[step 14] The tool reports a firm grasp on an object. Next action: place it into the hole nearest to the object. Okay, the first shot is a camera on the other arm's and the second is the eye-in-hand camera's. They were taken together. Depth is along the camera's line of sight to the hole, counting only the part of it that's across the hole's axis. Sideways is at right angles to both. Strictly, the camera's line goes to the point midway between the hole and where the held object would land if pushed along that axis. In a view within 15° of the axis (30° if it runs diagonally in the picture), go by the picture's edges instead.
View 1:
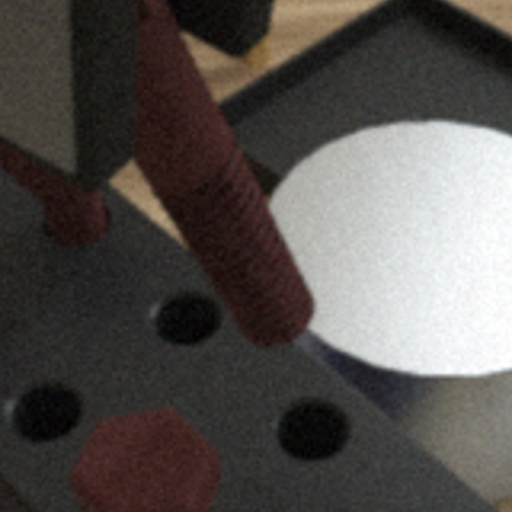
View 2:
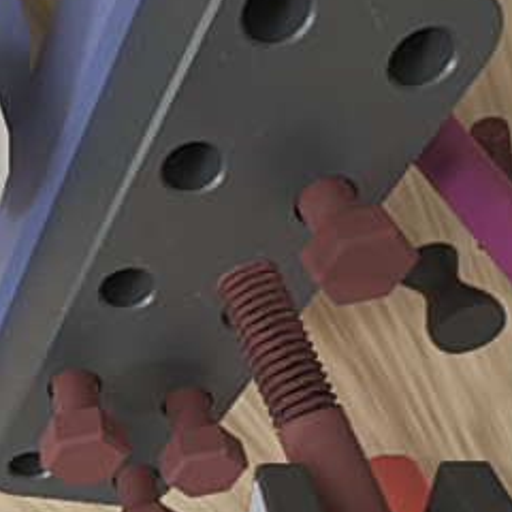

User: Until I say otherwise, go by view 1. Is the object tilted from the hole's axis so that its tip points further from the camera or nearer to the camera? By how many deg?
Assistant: nearer, 1 degree
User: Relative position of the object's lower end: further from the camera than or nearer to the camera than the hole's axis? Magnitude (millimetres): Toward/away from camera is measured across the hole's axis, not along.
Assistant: nearer, 1 mm
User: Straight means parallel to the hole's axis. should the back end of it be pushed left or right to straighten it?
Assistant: right
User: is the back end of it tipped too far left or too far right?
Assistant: left
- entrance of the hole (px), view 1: x=311, y=429
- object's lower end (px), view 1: x=279, y=317
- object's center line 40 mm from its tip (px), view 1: x=138, y=69
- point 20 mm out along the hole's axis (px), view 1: x=310, y=353
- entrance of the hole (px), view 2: x=193, y=169
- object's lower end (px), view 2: x=245, y=276
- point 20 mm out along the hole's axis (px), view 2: x=218, y=231
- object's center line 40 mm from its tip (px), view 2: x=341, y=493
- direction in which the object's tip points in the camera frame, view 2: [-0.25, -0.83, 0.50]
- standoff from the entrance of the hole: 29 mm
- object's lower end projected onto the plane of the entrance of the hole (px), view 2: x=206, y=182
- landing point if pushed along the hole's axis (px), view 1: x=285, y=434
